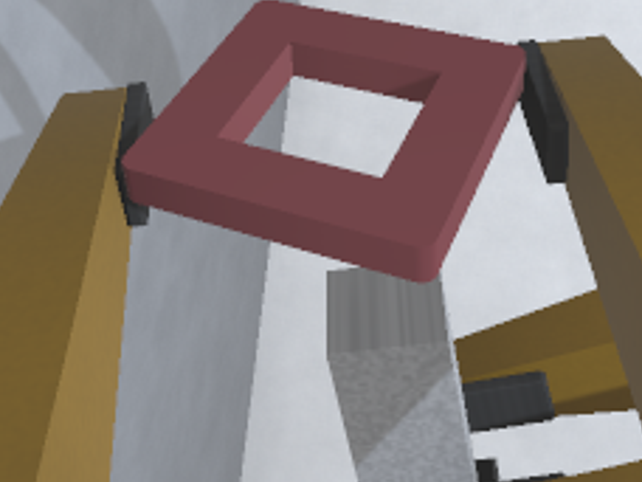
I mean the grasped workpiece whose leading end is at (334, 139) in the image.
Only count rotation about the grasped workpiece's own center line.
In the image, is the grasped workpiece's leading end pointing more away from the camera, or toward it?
away
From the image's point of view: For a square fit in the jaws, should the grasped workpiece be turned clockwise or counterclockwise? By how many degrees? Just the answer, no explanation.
counterclockwise, 27°
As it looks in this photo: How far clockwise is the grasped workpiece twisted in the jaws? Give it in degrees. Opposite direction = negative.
27
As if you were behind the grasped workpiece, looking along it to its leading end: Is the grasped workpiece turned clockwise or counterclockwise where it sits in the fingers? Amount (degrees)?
clockwise, 27°
